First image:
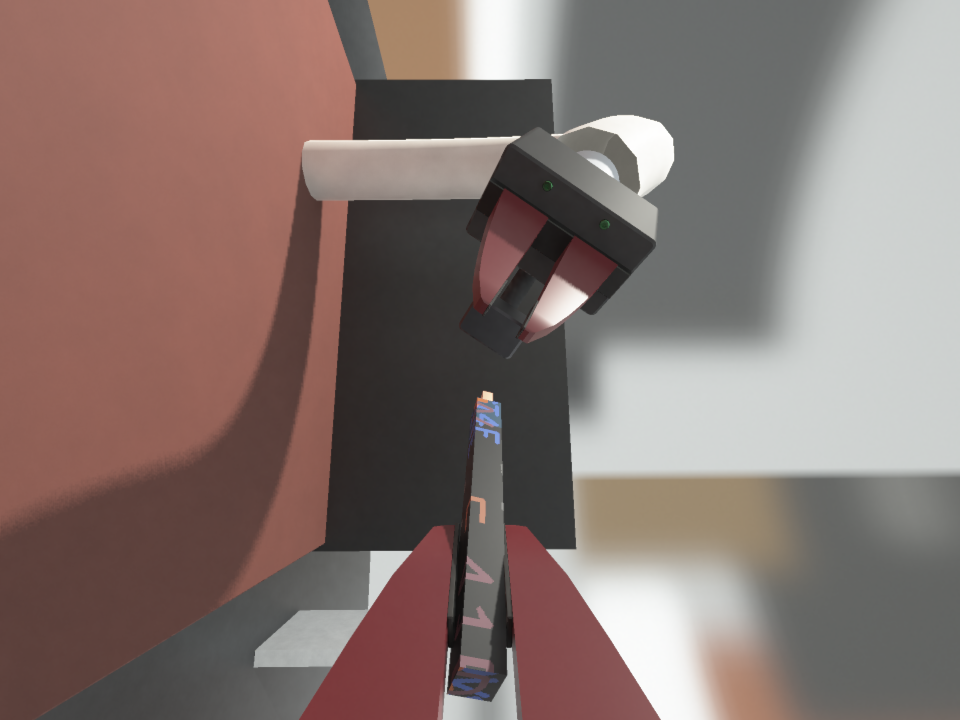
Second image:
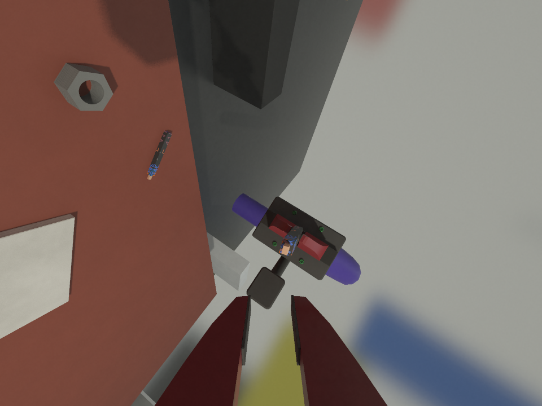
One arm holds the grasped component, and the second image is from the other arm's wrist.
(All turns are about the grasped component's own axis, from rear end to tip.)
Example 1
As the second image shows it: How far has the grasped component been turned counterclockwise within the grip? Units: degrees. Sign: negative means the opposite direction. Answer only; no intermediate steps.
+15
